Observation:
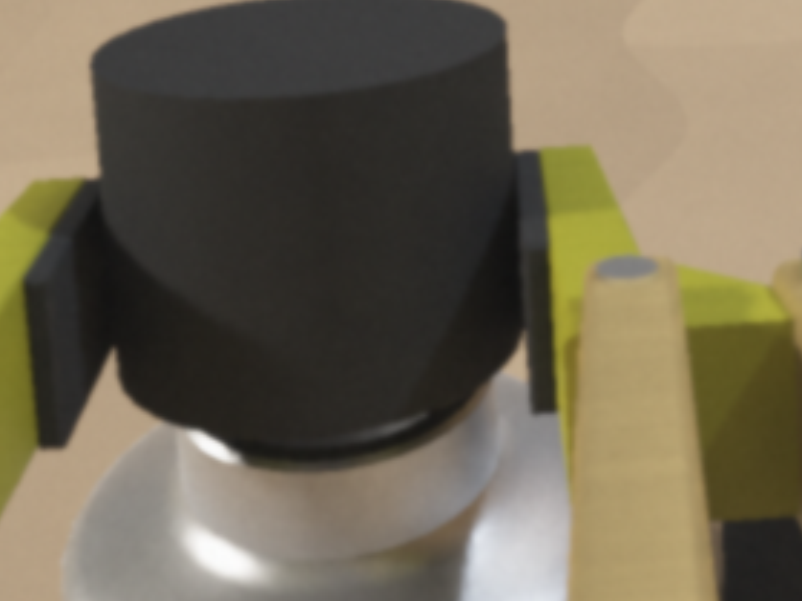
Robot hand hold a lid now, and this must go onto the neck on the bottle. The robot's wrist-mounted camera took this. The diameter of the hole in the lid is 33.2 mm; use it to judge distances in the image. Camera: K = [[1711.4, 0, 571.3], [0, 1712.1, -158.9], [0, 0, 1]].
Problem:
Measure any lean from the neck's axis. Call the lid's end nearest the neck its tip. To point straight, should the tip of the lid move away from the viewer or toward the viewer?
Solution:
away
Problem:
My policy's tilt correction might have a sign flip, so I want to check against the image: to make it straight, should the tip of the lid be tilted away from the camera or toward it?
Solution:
The tip should be tilted away from the camera.
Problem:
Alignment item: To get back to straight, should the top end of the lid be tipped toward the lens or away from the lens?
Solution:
The top end should be tipped 8° toward the lens.
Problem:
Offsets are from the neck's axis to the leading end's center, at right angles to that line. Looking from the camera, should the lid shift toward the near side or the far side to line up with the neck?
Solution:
Far side
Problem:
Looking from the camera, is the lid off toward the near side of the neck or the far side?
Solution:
Near side
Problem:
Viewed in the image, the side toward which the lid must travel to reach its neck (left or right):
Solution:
Right
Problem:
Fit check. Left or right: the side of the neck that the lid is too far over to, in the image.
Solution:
Left
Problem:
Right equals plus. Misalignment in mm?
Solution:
-1 mm
